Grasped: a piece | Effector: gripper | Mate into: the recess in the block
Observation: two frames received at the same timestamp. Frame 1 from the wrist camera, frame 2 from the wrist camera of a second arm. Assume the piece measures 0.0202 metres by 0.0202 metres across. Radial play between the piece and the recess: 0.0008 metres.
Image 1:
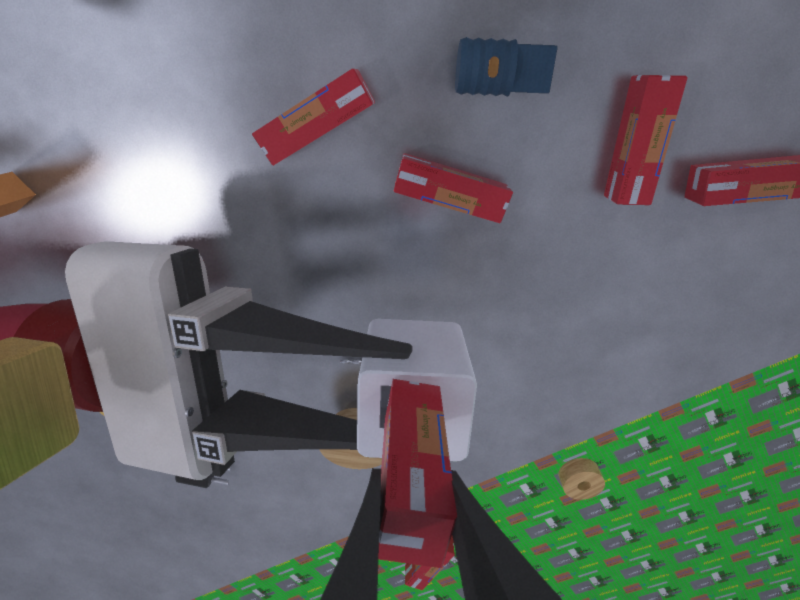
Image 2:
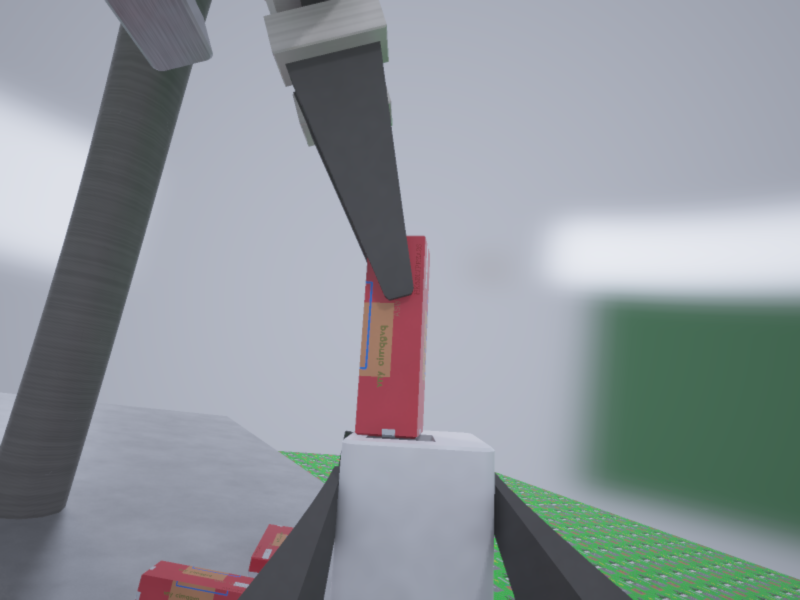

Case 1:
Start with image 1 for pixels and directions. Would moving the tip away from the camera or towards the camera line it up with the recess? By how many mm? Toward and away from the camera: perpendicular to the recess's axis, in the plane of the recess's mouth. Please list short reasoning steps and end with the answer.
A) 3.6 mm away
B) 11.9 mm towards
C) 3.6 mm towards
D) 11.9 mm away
Image 1: tip at [412, 401], recess at [405, 408]
Image 2: tip at [390, 434], recess at [401, 436]
Let g be the gap along the axis, d the offset away from image 1's camera, and s the offset to the right in image 1
s ≈ 3.0 mm
In image 1 it looks -2.9 mm out along the axis: 0.57 g + 0.82 d - 0.01 s = -2.9
In image 2 it looks 0.4 mm out along the axis: 1.0 g + 0.1 s = 0.4
Solving: g = 0.1 mm, d = -3.6 mm
Answer: A
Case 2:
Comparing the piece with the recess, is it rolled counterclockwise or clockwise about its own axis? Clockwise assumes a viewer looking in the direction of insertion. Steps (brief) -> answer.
Across its tip, its midline runs from [390, 398] to [433, 404]
Matched to the recess, that would run from [390, 400] to [433, 402]
So it's rolled about 7° clockwise
Answer: clockwise
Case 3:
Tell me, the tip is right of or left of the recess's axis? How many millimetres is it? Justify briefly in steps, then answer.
Tip at [412, 401], recess at [405, 408]
Gap along the axis ≈ 0.1 mm
Pushed straight in, it lands at [412, 401]
Its miss has a component of 6.9 px right
Scale that way ≈ 2.31 px/mm
Offset = 6.9 / 2.31 = 3.0 mm
Answer: 3.0 mm right
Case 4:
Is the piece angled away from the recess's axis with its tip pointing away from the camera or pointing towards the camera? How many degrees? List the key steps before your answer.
If it were straight, the piece would be seen about 34° from end-on
It's seen about 34° from end-on
Its tail end leans 34 - 34 = 0°
Answer: 0 deg
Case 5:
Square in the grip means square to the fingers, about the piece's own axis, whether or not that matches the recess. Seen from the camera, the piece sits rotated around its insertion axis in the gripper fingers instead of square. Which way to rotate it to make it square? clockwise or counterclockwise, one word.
counterclockwise
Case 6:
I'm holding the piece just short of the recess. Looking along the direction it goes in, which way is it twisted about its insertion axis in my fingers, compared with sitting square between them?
Clockwise
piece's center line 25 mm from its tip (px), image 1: [412, 439]
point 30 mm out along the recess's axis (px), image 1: [404, 456]
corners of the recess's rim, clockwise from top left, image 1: [380, 385], [432, 387], [428, 430], [379, 428]
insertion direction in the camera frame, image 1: [0.02, -0.35, 0.94]
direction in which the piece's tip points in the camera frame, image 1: [0.02, -0.35, 0.94]
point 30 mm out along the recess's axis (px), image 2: [405, 346]
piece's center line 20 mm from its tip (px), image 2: [393, 375]
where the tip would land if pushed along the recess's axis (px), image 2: [390, 434]
